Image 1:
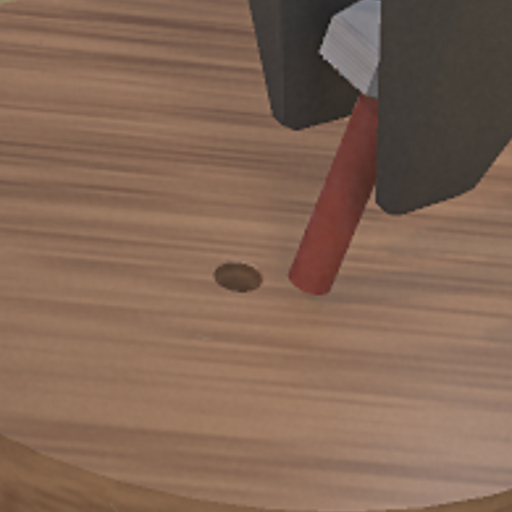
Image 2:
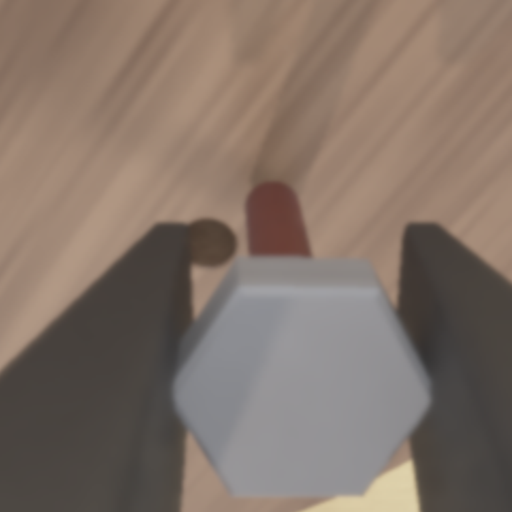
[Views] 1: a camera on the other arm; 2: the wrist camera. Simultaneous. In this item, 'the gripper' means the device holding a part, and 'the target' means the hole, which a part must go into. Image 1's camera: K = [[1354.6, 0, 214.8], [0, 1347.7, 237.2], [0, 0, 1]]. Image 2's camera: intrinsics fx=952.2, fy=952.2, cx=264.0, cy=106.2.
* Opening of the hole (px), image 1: [238, 275]
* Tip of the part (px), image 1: [309, 280]
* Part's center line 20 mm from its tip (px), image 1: [365, 145]
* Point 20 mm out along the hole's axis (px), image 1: [258, 141]
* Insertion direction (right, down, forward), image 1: [-0.11, 0.80, 0.59]
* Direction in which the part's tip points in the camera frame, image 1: [-0.28, 0.80, 0.52]
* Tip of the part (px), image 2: [272, 207]
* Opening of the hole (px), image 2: [207, 244]
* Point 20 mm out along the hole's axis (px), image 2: [194, 374]
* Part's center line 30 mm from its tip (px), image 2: [297, 362]
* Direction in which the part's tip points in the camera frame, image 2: [-0.05, -0.26, 0.96]
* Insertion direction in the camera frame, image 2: [0.00, -0.43, 0.90]
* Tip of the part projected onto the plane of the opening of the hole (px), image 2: [272, 196]
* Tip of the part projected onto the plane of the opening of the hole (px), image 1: [307, 293]
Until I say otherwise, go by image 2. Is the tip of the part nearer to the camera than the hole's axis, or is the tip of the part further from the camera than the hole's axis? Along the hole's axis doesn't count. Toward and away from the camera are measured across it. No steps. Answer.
Nearer
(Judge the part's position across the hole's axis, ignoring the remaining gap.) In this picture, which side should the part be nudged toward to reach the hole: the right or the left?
It should be nudged toward the left.
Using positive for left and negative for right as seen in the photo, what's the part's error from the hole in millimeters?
-6.5 mm
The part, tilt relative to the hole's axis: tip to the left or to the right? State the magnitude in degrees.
Left, 2°
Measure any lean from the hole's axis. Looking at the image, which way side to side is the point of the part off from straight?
Left
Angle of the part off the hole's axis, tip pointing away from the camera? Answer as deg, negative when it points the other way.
+11
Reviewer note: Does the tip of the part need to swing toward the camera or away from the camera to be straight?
The tip needs to swing 11° toward the camera.
